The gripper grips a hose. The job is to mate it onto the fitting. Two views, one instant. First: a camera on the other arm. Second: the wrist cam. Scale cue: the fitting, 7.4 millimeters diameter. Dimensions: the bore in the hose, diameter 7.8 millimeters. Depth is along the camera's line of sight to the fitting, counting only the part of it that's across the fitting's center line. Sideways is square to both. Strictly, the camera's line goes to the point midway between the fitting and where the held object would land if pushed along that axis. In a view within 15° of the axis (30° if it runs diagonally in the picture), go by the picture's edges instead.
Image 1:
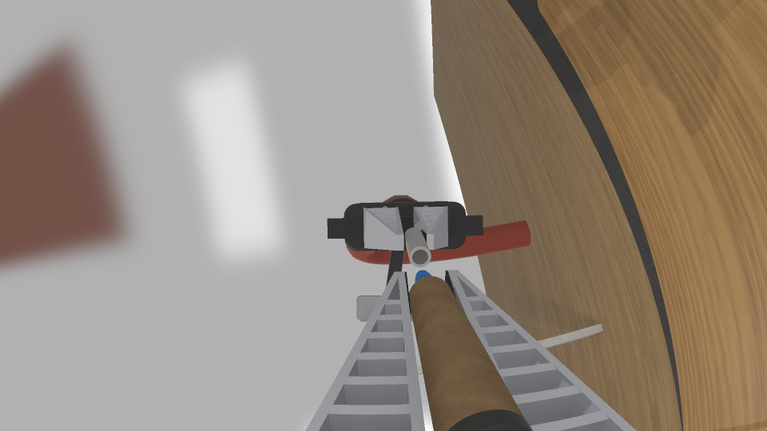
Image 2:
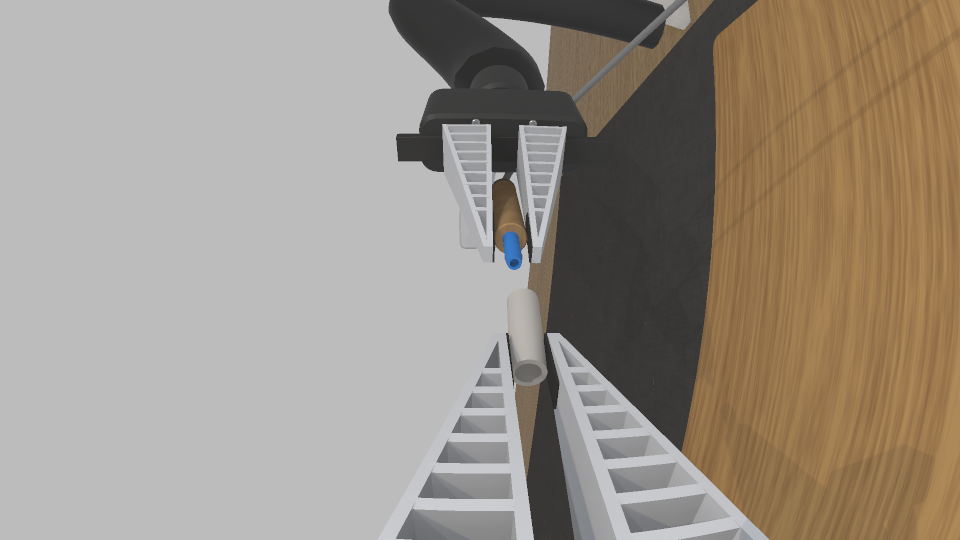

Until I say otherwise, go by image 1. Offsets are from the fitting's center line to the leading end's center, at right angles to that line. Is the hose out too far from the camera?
No
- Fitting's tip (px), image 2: (514, 263)
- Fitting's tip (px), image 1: (422, 276)
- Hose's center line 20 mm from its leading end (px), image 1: (416, 244)
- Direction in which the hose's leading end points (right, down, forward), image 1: [0.02, 0.23, -0.97]
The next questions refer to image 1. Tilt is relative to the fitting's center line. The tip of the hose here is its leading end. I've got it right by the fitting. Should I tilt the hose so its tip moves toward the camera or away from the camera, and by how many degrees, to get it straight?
Tip toward the camera, 7°
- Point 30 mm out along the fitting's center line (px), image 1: (416, 260)
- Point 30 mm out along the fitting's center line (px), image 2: (519, 300)
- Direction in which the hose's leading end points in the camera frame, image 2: [0.03, -0.54, 0.84]
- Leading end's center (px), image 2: (522, 300)
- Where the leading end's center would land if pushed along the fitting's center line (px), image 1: (425, 270)
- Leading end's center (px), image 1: (420, 257)
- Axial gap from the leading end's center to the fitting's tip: 25.0 mm
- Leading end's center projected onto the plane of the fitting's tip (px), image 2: (517, 269)
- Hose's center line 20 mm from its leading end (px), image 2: (525, 338)
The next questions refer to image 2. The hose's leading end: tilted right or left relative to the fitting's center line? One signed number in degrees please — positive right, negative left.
2
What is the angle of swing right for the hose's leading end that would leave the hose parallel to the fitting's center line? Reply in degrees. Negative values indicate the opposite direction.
-2
